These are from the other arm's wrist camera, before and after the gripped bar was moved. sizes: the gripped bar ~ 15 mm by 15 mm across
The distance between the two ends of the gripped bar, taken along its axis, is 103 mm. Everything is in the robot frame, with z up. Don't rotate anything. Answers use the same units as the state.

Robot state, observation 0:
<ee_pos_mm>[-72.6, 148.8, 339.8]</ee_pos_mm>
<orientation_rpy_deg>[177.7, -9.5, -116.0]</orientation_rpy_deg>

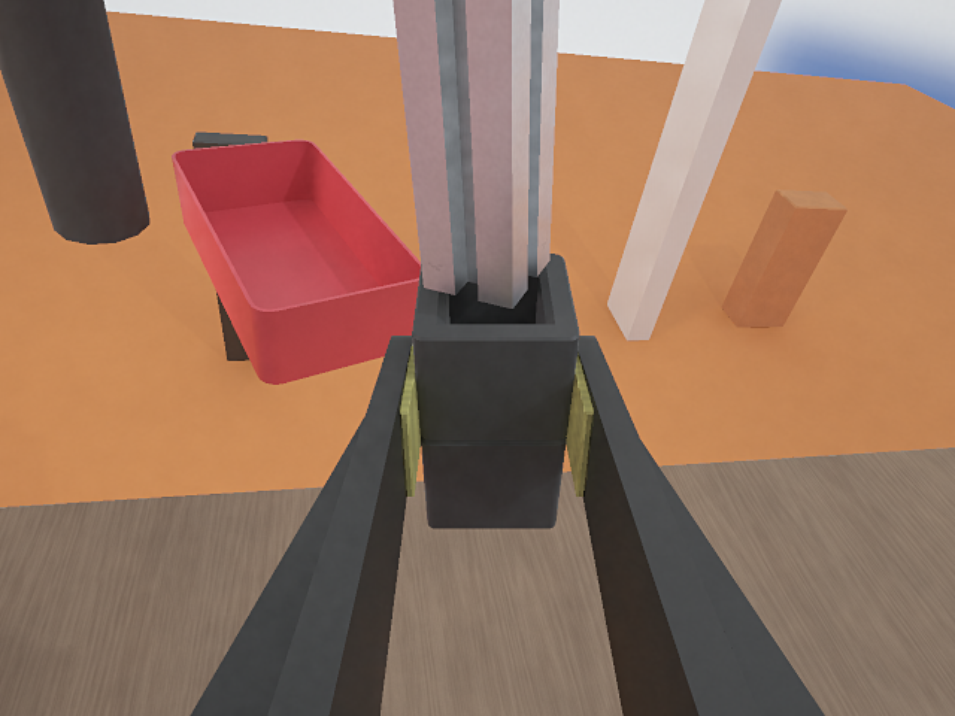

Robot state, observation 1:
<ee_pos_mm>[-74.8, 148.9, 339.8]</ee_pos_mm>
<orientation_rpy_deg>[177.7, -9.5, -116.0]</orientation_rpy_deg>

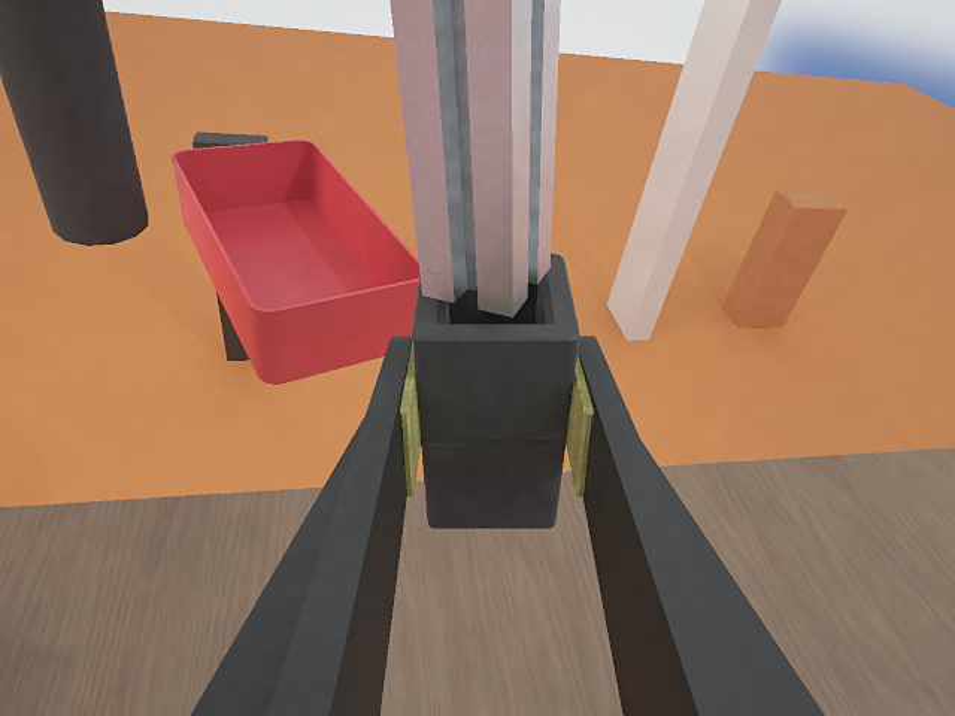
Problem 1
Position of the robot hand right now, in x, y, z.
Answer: [-74.8, 148.9, 339.8]
